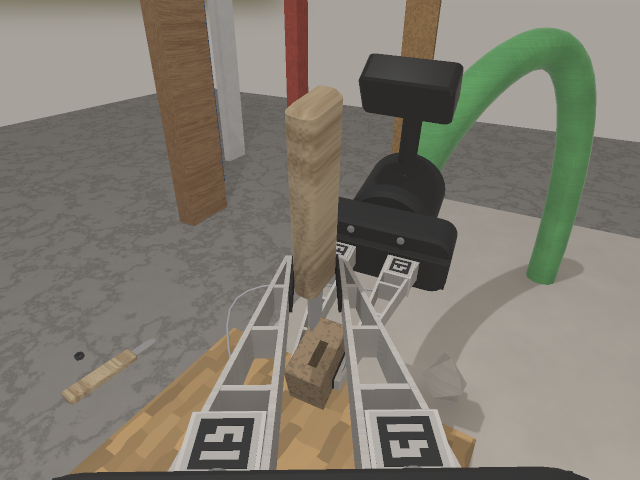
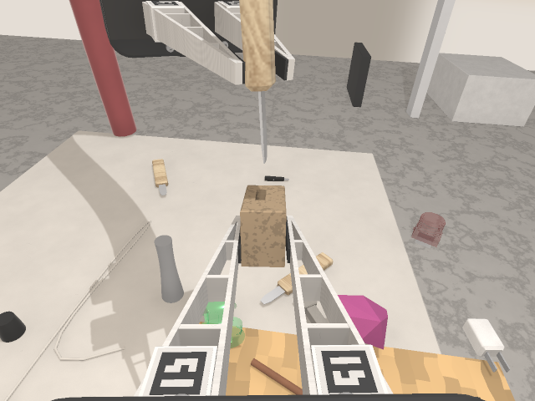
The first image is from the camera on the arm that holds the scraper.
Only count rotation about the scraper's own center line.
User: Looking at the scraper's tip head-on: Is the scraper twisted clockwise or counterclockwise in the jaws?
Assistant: counterclockwise
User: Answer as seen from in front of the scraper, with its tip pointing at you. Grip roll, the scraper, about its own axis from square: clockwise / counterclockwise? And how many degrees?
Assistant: 31 deg counterclockwise
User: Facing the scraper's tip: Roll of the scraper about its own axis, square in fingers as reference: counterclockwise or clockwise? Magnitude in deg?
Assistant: 31 deg counterclockwise
